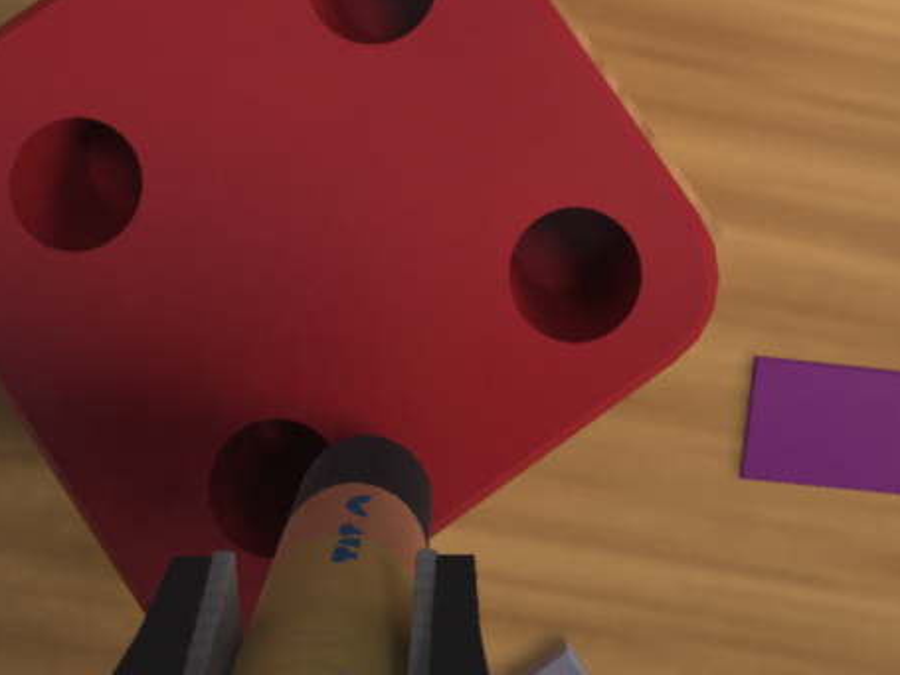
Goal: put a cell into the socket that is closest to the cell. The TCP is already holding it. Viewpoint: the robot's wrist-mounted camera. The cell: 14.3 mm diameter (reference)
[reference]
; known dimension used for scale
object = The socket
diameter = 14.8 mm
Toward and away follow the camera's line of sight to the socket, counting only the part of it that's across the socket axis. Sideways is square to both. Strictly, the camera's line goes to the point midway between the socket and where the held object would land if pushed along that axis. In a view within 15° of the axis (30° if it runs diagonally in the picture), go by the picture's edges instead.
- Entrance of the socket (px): (276, 488)
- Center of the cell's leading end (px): (365, 502)
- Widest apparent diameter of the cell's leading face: 139 px
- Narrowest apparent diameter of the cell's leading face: 133 px
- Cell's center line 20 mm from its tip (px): (344, 594)
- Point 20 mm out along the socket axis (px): (232, 575)
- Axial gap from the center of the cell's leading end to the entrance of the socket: 2.5 mm
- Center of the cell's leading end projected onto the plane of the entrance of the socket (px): (368, 493)
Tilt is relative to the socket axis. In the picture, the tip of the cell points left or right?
left
